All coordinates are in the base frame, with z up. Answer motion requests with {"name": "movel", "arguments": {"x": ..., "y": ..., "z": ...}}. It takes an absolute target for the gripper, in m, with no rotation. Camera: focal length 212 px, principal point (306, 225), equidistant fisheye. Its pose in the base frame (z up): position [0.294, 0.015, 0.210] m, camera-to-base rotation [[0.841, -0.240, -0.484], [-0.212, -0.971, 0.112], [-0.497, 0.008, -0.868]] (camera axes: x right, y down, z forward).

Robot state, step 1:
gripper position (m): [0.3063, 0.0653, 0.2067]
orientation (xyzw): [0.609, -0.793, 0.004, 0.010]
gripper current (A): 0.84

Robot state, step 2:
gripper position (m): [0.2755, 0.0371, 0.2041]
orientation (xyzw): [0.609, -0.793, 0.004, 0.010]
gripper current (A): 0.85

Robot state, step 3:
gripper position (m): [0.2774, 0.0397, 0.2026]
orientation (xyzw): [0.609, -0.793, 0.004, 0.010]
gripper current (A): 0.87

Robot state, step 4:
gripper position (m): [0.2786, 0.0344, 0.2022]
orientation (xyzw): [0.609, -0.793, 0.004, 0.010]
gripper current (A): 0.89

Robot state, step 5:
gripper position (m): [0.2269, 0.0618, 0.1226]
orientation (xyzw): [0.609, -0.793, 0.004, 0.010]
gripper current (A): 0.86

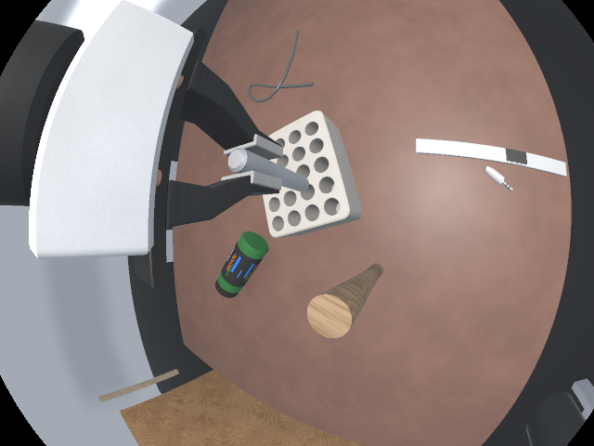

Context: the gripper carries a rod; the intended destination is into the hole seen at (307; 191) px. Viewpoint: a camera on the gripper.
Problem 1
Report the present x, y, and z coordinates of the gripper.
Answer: [0.2269, 0.0618, 0.1226]
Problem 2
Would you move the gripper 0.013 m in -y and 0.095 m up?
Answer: {"name": "movel", "arguments": {"x": 0.2269, "y": 0.0488, "z": 0.2176}}
